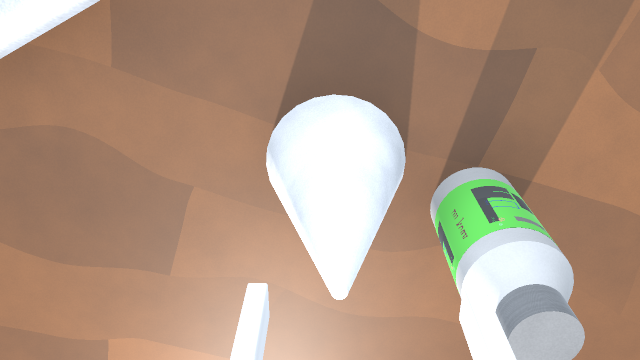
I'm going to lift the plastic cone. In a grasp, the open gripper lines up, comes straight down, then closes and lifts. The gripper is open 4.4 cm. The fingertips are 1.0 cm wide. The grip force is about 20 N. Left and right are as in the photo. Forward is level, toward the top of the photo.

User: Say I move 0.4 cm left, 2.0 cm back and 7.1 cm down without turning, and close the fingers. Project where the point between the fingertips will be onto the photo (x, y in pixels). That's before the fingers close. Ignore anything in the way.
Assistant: (341, 224)

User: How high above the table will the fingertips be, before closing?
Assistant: 9.1 cm

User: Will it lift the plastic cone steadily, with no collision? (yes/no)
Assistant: no

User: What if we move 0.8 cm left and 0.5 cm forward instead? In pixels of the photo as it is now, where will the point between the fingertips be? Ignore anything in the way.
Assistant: (328, 279)
